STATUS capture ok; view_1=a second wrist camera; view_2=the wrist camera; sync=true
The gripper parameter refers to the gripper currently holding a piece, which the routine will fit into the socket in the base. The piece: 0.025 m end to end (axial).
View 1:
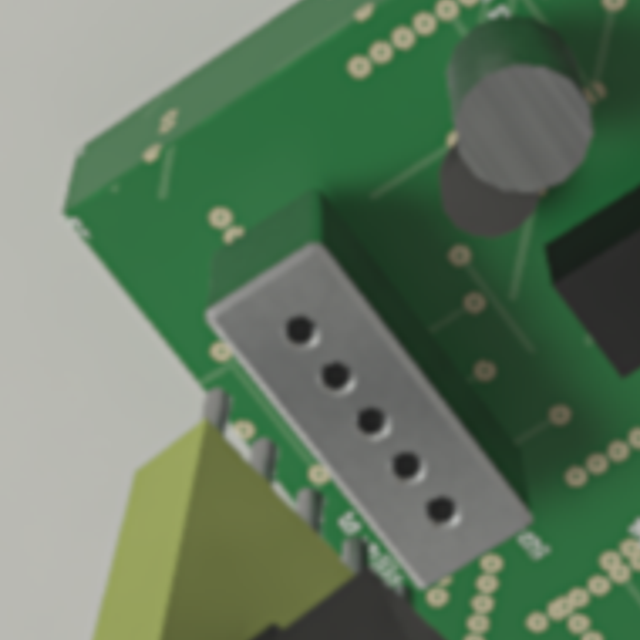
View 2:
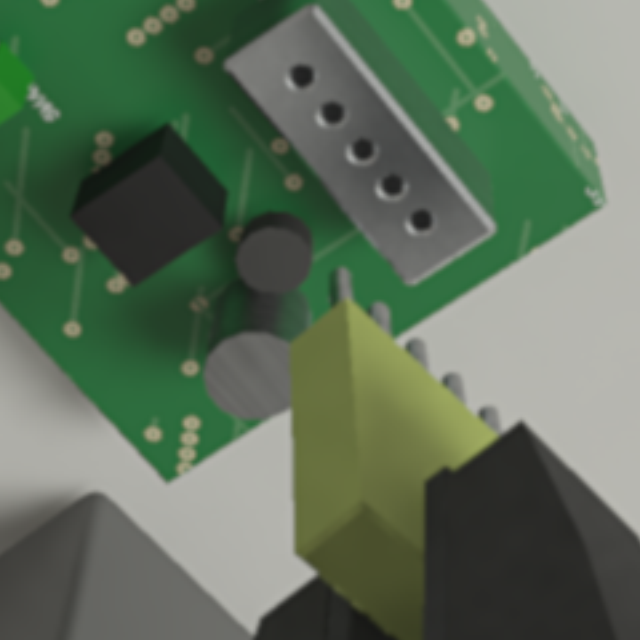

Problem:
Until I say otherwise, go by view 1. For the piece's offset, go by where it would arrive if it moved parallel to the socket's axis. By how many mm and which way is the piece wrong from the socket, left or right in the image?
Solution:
3.3 mm left
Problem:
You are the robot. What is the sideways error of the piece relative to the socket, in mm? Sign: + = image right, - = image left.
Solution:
-3.3 mm
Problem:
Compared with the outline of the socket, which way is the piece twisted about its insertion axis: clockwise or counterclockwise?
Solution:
It's twisted counterclockwise.
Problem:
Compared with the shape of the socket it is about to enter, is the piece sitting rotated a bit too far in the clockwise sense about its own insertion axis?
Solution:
No
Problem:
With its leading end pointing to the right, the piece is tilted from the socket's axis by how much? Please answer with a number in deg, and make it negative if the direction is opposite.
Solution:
3.6
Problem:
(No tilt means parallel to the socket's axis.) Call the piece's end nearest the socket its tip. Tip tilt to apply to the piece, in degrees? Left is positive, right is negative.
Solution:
+3.6°
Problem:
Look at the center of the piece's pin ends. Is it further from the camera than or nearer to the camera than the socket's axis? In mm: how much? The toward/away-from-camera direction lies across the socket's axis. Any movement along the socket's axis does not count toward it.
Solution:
5.1 mm nearer
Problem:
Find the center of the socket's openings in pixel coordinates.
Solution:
(371, 423)
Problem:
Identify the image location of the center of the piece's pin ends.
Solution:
(311, 499)
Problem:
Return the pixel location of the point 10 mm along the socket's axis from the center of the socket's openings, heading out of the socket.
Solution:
(376, 519)
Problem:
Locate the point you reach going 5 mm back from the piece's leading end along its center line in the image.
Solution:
(304, 555)
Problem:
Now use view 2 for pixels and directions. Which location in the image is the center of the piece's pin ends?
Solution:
(415, 347)
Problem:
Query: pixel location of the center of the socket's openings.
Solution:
(362, 151)
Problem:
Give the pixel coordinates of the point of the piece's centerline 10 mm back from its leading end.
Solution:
(428, 447)
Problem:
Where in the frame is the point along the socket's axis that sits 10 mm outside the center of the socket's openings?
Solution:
(360, 225)
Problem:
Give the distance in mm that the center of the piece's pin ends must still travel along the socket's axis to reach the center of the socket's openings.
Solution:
16.4 mm
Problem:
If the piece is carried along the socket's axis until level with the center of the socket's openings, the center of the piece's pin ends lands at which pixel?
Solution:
(412, 213)
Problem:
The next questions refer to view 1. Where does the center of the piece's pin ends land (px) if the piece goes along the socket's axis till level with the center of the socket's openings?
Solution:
(310, 344)
